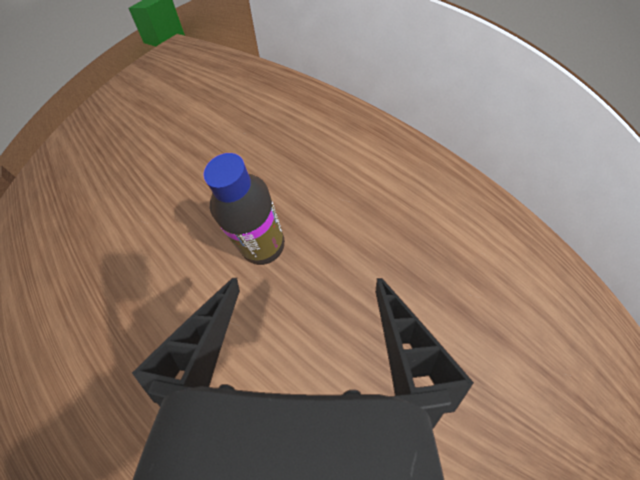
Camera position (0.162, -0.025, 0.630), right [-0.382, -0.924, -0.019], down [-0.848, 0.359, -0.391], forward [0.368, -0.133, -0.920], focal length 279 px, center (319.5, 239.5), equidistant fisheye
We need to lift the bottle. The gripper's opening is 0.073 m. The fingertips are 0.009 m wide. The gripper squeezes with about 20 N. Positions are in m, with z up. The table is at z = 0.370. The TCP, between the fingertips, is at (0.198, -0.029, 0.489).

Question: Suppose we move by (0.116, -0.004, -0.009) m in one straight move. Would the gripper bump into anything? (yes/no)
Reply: yes
